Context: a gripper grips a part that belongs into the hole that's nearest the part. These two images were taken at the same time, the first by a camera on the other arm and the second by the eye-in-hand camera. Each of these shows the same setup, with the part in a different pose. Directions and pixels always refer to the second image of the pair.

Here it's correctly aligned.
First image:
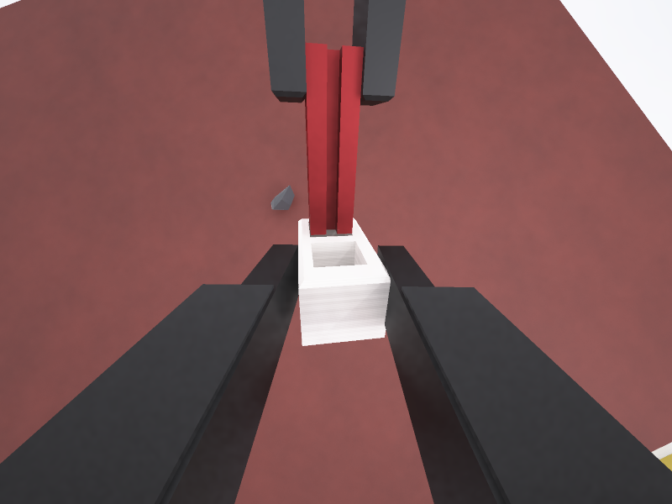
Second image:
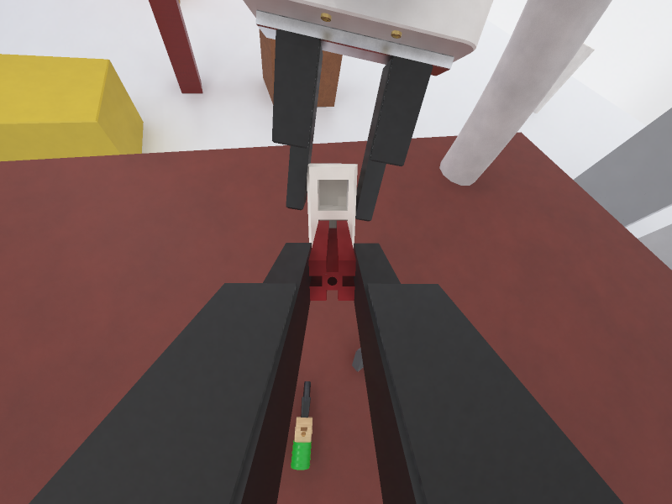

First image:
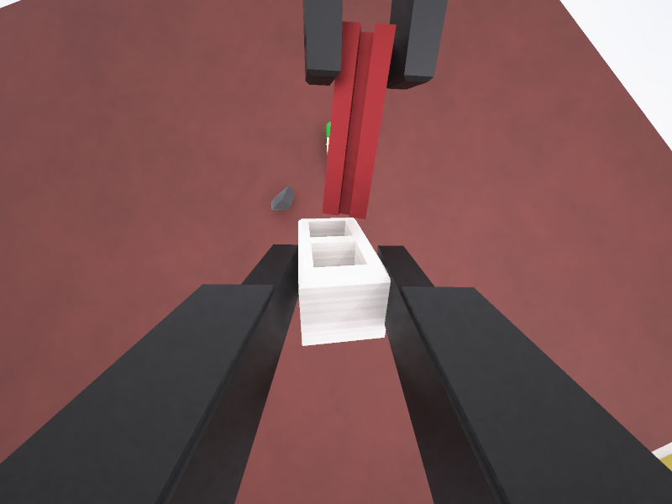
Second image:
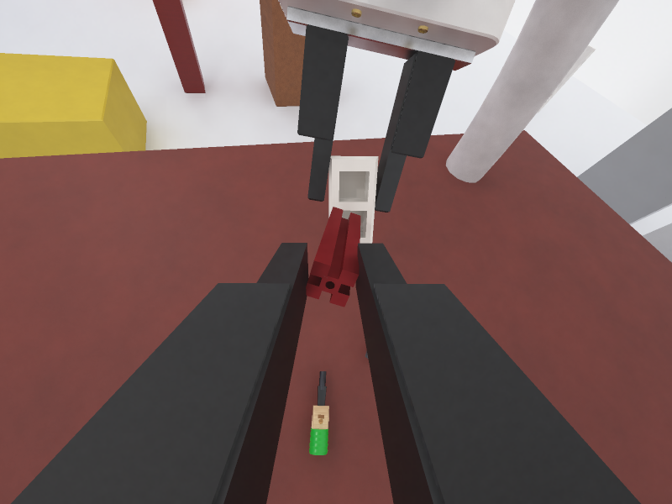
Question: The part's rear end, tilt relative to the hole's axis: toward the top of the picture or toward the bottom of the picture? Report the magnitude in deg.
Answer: Down, 8 degrees

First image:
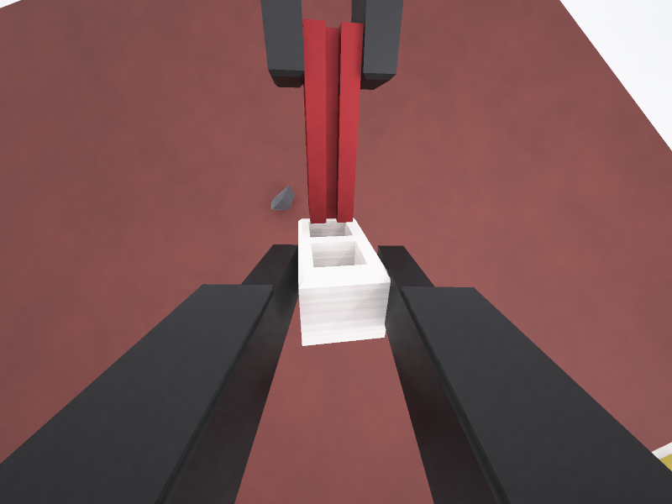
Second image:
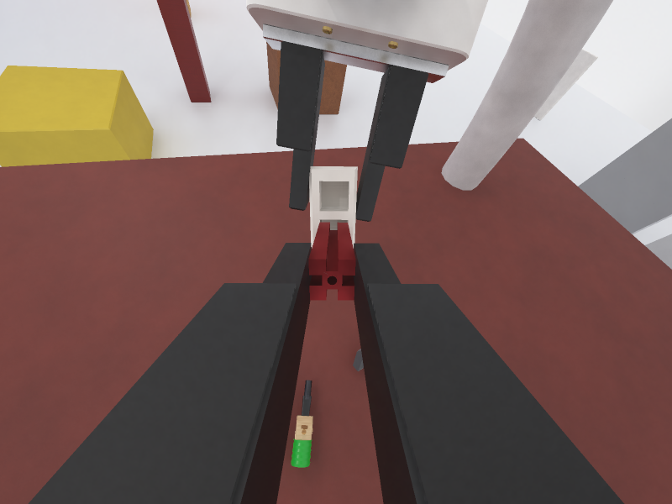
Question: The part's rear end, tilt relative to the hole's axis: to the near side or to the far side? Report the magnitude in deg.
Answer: 0 degrees
